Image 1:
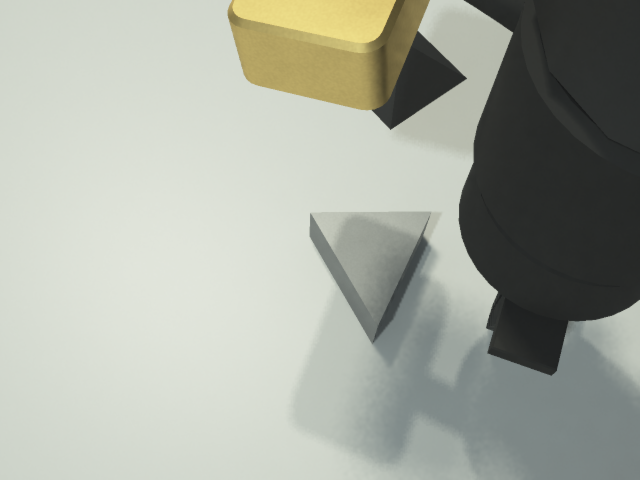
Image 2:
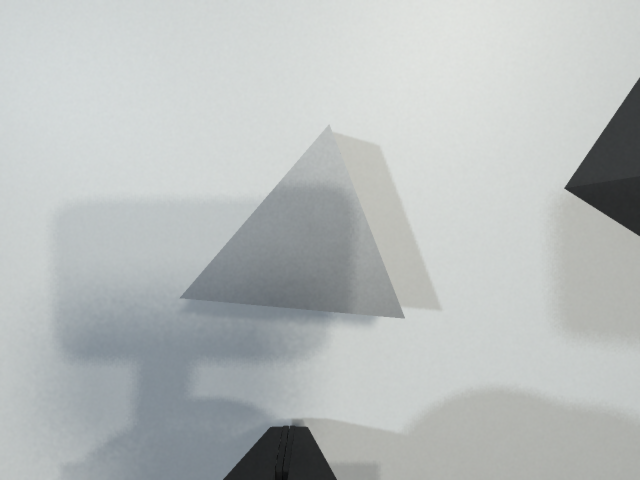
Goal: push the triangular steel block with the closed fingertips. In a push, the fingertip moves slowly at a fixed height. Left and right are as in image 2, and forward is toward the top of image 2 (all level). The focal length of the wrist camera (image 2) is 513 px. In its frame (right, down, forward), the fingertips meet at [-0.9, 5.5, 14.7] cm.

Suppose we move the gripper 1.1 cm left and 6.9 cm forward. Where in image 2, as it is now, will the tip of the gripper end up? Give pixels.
[246, 189]

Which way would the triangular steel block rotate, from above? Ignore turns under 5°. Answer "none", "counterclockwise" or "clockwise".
clockwise
